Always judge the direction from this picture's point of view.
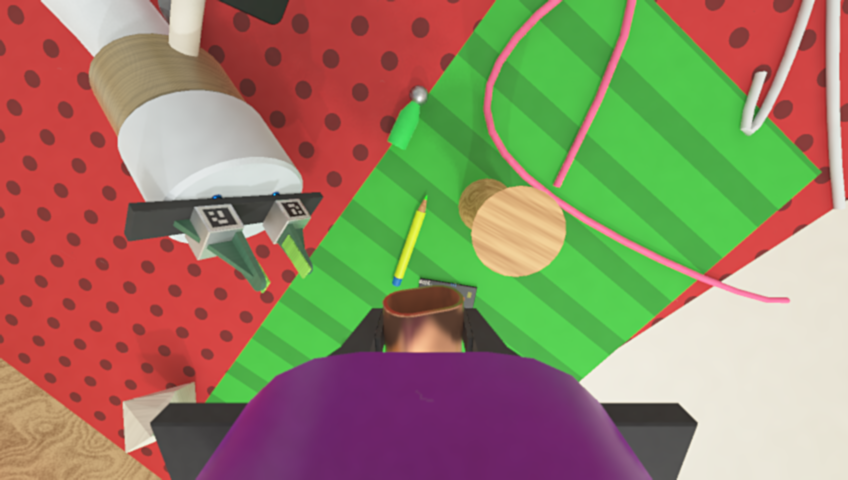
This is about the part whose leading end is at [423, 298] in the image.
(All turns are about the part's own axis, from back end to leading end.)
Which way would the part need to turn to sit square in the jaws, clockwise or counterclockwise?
clockwise

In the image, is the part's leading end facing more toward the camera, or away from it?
toward
